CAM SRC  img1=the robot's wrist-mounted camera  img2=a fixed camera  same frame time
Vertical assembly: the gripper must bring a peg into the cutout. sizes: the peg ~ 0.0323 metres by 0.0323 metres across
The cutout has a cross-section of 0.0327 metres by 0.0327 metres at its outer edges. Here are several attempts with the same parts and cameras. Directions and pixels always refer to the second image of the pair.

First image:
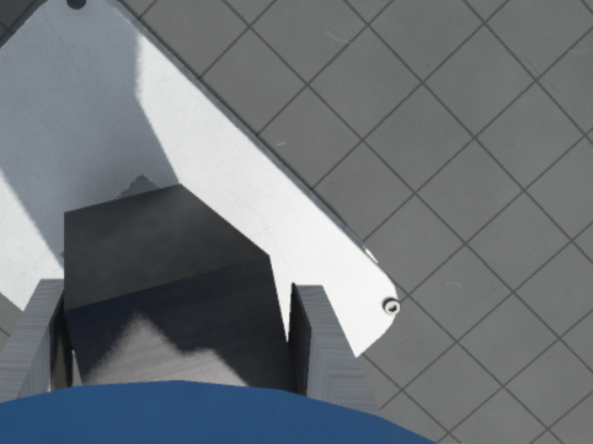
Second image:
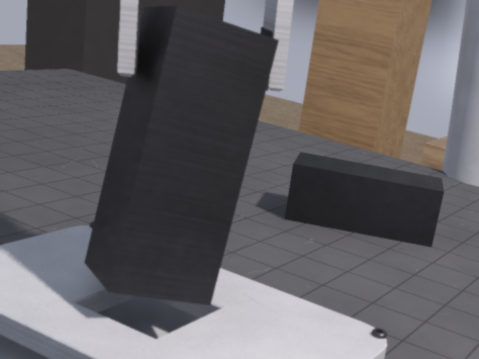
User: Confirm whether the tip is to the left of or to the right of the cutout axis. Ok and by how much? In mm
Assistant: 1.9 mm left
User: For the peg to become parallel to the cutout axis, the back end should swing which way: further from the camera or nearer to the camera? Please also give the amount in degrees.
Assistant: 10 deg nearer
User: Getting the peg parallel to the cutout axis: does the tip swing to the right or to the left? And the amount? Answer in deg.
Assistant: 8 deg right
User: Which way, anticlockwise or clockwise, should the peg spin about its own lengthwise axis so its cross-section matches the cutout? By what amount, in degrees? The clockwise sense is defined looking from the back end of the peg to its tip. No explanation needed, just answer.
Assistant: 34 deg anticlockwise
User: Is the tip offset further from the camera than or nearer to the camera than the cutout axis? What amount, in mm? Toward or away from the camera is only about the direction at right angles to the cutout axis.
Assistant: 2.0 mm further
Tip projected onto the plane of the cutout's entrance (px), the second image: [144, 301]

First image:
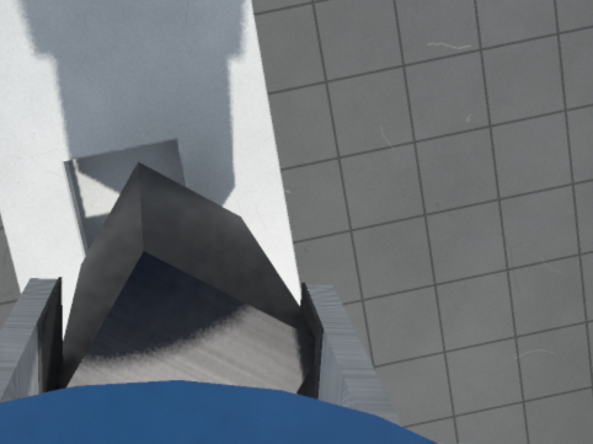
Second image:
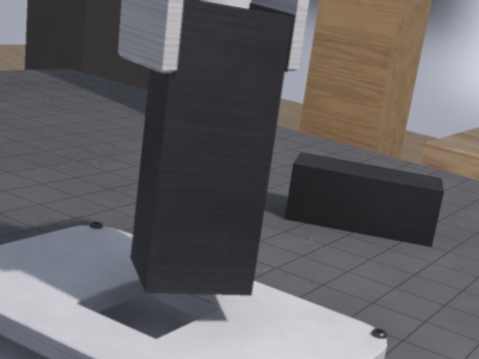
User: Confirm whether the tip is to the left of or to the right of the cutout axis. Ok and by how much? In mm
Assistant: 11.1 mm right
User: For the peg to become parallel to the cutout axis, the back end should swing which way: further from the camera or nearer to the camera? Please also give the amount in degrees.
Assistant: 4 deg nearer
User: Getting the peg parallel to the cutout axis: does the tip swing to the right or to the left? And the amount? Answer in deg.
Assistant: 0 deg
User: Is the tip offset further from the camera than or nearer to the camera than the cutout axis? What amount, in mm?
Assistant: 0.5 mm further
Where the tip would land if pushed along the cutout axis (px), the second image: [185, 306]

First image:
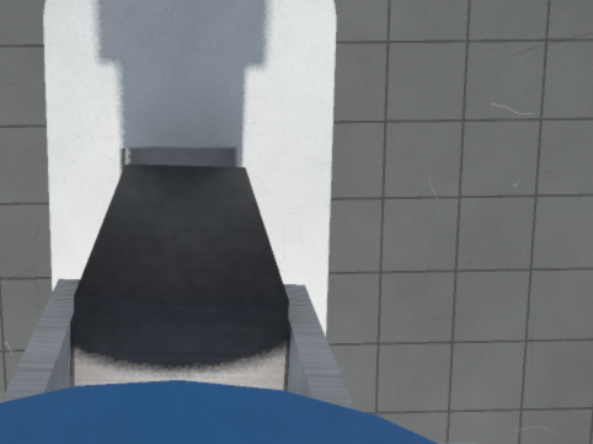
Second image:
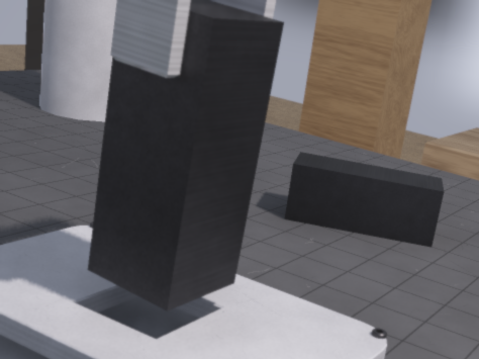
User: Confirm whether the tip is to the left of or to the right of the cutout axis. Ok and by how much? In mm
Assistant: 3.0 mm right
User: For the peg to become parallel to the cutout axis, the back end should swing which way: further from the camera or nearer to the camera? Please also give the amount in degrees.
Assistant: 2 deg further
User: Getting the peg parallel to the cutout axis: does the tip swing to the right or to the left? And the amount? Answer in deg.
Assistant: 2 deg right
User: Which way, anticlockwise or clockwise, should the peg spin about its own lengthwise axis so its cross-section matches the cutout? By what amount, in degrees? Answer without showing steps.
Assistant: 2 deg anticlockwise
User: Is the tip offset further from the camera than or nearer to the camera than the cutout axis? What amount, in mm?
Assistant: 0.5 mm nearer
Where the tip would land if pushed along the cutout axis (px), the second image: [159, 305]

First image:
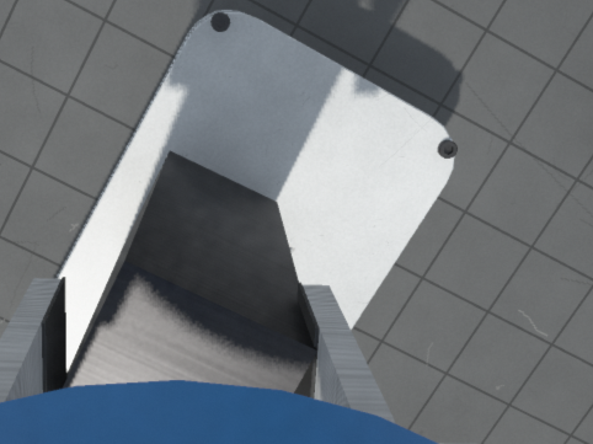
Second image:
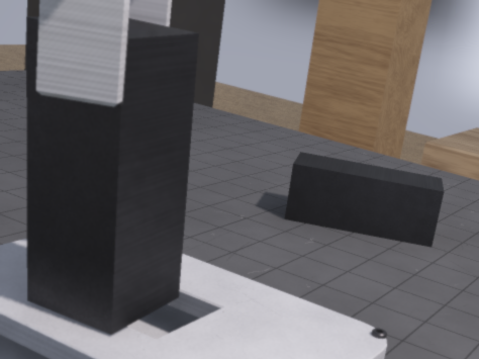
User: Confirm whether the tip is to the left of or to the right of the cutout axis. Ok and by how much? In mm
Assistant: 13.8 mm left
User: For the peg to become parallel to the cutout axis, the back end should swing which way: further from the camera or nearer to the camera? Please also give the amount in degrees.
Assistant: 2 deg further
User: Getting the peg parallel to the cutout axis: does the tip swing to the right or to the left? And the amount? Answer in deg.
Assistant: 2 deg left
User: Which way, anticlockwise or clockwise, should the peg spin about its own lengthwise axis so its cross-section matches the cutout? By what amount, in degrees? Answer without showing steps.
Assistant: 3 deg clockwise
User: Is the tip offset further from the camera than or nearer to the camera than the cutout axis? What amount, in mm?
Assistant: 1.6 mm nearer
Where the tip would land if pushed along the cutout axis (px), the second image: [105, 303]
